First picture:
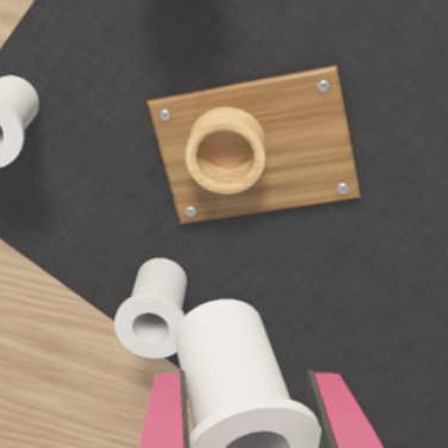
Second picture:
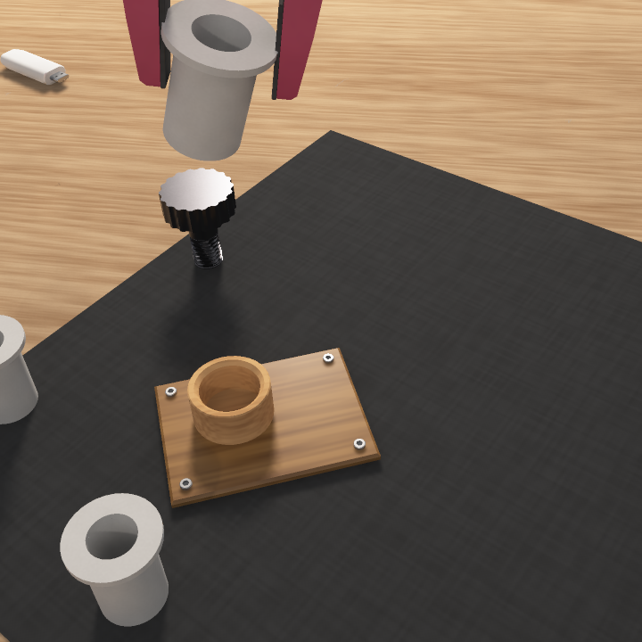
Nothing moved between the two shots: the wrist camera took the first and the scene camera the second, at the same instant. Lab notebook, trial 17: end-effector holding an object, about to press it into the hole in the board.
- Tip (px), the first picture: (218, 332)
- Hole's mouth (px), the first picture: (224, 159)
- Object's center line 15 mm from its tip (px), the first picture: (235, 388)
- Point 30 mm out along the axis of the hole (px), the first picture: (218, 202)
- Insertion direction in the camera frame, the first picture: [0.15, -0.35, 0.92]
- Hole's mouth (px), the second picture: (229, 385)
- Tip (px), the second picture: (202, 133)
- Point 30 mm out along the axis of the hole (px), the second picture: (217, 318)
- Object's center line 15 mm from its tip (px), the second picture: (211, 85)
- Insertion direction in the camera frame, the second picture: [0.04, 0.73, 0.68]
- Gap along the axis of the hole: 92.2 mm
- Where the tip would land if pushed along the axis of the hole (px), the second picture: (241, 380)
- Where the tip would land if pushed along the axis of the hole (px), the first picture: (236, 154)
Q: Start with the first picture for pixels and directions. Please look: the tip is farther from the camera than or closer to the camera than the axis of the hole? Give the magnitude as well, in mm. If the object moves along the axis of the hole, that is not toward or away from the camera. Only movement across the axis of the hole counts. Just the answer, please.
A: 2.2 mm closer
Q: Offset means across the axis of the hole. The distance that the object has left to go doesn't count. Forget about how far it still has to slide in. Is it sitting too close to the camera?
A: Yes
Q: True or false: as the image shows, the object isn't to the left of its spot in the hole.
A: True
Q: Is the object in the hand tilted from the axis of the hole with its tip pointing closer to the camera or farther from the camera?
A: Closer
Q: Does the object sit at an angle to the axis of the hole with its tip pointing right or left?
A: Left
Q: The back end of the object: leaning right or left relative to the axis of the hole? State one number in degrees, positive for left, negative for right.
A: -17.7
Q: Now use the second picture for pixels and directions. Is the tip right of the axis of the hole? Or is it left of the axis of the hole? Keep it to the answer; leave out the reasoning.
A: Right
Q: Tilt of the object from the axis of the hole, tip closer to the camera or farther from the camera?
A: Farther
